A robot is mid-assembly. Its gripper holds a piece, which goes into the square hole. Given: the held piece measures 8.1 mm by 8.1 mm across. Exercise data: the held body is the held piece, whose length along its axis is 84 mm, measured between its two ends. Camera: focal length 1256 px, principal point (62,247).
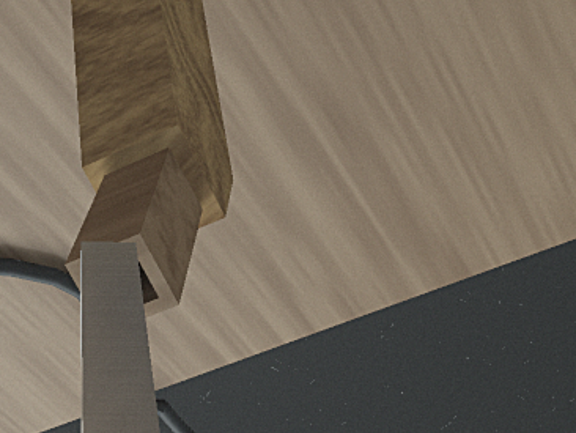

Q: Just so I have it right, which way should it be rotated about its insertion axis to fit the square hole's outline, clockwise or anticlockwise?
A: Anticlockwise

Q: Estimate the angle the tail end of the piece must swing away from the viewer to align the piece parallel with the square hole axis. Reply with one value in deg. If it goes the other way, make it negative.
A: 8

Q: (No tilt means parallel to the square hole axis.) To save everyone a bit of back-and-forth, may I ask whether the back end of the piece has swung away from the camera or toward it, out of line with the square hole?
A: Toward

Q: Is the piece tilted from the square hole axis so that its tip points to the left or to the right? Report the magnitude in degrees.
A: left, 9°

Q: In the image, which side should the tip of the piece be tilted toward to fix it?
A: Right

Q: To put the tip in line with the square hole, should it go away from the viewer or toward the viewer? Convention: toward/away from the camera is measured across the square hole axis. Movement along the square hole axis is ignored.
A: away

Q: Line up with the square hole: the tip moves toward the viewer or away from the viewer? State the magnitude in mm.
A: away, 3.6 mm
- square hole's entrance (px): (121,284)
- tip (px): (107,267)
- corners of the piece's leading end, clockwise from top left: (80,241), (135,242), (134,293), (79,292)
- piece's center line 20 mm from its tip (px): (111,324)
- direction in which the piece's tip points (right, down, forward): [0.01, -0.36, 0.93]
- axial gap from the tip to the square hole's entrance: 3.1 mm
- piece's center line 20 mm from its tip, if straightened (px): (82,334)
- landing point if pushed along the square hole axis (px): (111,258)
